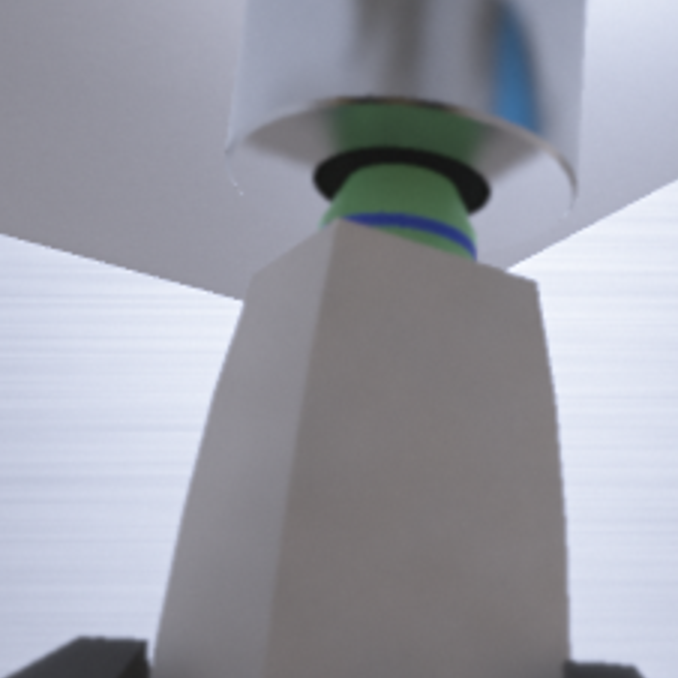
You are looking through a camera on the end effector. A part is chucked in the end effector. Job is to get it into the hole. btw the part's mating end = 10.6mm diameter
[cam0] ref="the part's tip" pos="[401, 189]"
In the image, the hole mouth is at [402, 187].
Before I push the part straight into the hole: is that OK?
Yes. It's lined up and straight, so push it straight in.
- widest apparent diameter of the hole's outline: 180 px
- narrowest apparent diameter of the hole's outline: 77 px
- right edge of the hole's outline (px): [491, 196]
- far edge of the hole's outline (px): [398, 224]
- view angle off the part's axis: 65 degrees
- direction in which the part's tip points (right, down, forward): [0.05, -0.94, 0.34]
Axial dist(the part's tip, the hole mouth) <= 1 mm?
yes
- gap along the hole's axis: 0.2 mm
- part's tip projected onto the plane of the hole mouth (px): [402, 187]
